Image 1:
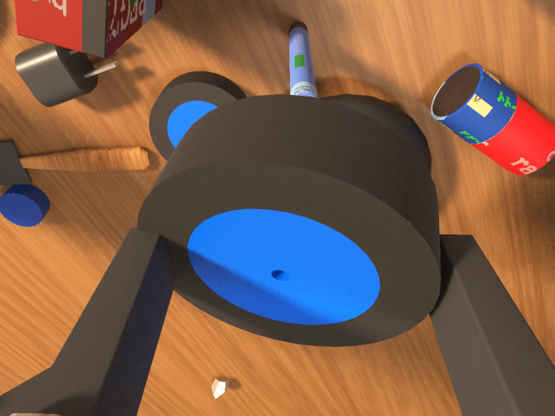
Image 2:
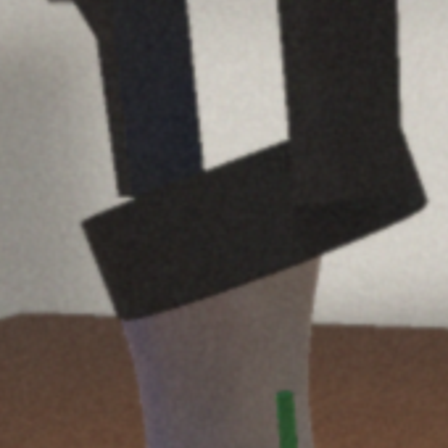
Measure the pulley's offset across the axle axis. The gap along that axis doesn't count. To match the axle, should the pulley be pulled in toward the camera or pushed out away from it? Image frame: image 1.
Pushed out
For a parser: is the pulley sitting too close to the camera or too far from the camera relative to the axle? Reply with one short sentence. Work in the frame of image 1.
It is too close to the camera.
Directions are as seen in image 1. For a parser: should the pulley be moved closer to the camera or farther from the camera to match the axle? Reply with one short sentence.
It should be moved farther from the camera.
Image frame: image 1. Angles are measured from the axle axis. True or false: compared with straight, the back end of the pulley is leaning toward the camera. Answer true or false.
false
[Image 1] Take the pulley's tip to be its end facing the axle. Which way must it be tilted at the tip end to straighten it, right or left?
left
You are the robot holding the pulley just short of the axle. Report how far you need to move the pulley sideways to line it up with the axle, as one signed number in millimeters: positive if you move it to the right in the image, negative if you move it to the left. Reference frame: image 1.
+3 mm
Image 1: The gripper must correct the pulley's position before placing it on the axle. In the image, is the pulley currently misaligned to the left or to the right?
To the left
